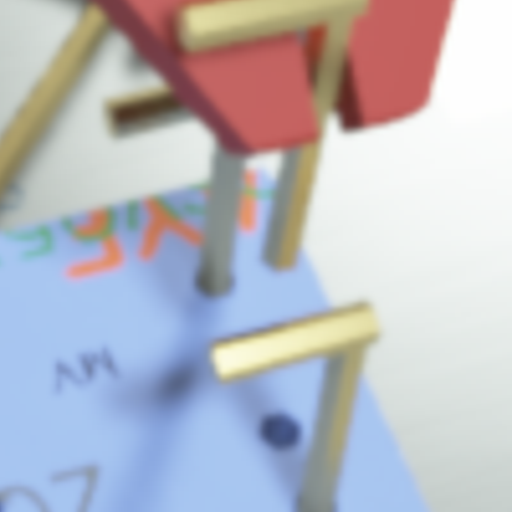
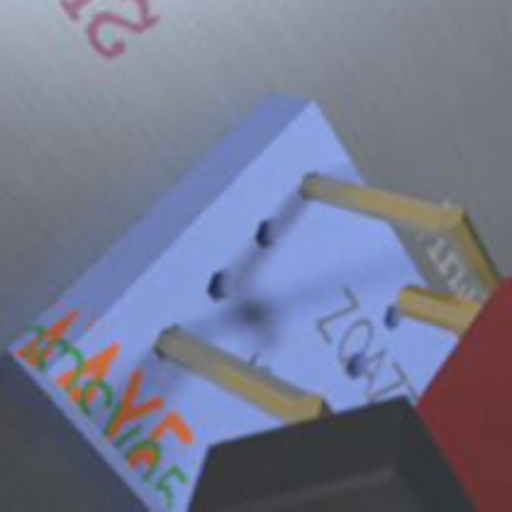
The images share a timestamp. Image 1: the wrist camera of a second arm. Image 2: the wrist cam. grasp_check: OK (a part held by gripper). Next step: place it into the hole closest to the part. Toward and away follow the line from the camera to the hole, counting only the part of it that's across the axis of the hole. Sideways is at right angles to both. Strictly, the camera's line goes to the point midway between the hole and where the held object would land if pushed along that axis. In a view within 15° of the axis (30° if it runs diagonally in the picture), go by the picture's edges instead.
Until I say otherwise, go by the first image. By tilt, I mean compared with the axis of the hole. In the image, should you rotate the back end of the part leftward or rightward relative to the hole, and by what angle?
Leftward, 2°

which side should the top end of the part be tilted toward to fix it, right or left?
left

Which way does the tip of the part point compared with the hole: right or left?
Left

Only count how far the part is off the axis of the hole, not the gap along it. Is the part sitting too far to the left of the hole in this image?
Yes

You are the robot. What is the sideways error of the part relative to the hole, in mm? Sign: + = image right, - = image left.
-3 mm
